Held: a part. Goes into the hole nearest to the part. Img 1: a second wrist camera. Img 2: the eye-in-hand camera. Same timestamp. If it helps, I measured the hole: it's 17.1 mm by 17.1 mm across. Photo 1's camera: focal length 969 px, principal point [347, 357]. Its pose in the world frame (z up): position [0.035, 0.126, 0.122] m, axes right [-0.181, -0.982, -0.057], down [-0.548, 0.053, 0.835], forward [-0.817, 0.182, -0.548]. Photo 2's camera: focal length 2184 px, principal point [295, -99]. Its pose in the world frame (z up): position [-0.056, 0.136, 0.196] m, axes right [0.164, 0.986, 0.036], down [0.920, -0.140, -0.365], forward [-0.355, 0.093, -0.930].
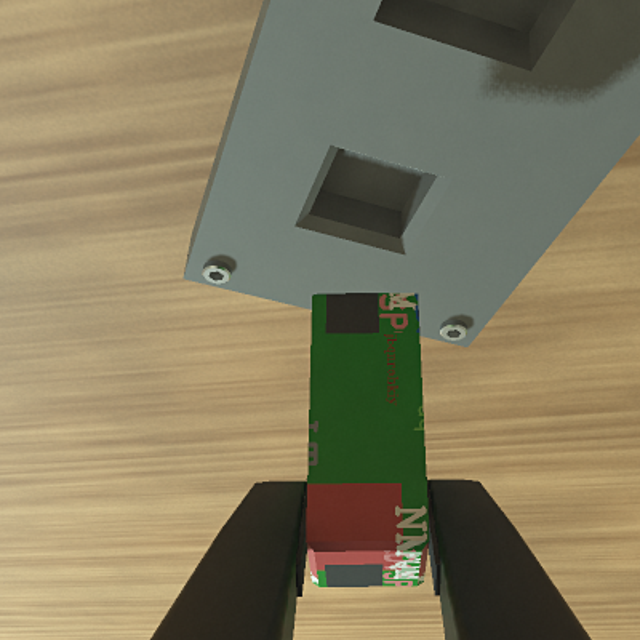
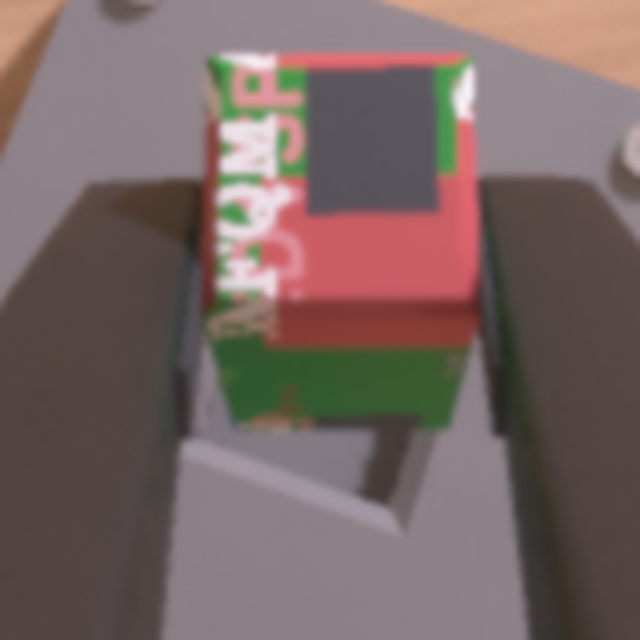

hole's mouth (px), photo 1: [370, 203]
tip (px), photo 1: [365, 318]
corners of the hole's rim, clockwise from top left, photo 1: [338, 155], [437, 183], [399, 246], [307, 222]
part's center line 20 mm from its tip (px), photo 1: [366, 434]
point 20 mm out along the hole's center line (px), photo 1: [365, 299]
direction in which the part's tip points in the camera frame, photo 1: [0.00, -0.85, 0.53]
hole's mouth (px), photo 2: [326, 373]
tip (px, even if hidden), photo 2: [340, 326]
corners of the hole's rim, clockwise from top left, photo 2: [265, 244], [454, 312], [390, 507], [196, 435]
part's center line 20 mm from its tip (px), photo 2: [339, 262]
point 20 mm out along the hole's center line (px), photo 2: [339, 329]
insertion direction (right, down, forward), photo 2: [-0.04, 0.37, 0.93]
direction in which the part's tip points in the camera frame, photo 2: [0.02, 0.39, 0.92]
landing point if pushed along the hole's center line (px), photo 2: [324, 379]
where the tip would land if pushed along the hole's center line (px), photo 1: [371, 201]

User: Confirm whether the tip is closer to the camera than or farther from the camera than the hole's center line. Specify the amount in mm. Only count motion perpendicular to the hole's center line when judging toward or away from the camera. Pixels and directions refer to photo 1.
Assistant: 0.5 mm closer

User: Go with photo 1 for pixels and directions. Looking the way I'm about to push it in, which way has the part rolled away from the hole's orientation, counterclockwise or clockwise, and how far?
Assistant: Counterclockwise, 20°.

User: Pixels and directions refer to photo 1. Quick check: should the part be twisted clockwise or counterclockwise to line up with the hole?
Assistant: clockwise

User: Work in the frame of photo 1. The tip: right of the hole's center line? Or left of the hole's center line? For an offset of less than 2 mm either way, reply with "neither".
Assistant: neither

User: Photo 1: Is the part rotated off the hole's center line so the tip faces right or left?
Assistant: left

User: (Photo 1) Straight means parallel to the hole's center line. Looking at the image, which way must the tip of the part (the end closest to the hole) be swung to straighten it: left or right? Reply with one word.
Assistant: right

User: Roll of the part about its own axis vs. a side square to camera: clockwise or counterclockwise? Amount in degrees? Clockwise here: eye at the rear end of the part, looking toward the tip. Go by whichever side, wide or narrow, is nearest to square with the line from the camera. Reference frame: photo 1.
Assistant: 0 degrees
